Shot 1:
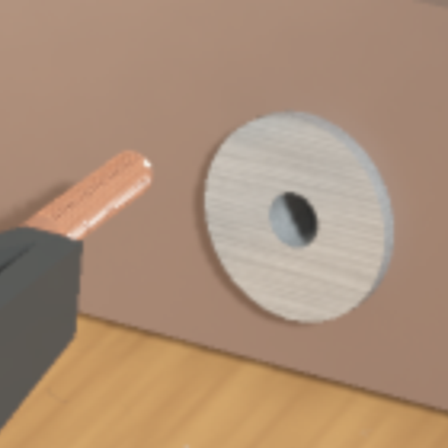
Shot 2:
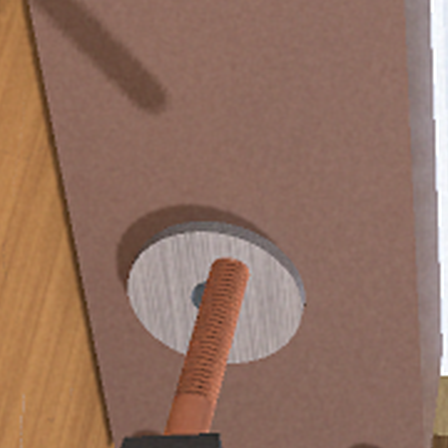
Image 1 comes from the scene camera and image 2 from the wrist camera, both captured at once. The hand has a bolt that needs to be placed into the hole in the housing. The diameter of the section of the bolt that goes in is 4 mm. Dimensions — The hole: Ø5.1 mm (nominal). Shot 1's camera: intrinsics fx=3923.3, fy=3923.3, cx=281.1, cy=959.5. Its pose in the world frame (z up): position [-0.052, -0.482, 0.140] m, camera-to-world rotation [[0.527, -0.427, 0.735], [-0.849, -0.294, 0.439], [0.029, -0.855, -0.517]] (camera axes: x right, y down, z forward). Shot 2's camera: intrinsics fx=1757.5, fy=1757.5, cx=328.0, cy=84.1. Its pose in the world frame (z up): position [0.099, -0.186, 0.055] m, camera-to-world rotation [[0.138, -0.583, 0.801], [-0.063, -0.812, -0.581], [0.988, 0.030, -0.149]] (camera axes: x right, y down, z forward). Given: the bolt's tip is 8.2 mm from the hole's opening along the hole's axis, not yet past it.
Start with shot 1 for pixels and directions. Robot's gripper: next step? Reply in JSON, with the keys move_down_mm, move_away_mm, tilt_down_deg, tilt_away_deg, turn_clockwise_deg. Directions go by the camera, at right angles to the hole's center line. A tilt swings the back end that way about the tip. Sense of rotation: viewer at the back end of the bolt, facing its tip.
{"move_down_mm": 10.2, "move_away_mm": -7.1, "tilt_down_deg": -5, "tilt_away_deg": 5, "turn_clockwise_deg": 0}

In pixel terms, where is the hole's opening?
x=293, y=220

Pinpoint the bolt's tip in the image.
x=133, y=171

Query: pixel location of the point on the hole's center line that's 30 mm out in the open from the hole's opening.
x=103, y=324

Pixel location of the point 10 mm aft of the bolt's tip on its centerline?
x=80, y=210

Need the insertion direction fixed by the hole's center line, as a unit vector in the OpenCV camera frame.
[0.53, -0.43, 0.73]

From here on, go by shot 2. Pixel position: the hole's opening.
x=214, y=299

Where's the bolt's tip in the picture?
x=230, y=269

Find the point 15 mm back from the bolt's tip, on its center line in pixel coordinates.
x=197, y=392

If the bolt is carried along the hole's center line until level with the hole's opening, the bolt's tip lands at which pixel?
x=245, y=216

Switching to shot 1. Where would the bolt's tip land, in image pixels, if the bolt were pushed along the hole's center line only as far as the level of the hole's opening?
x=184, y=146

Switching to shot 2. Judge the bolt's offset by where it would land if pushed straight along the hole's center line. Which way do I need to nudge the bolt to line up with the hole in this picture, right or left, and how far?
Left, 0.7 mm
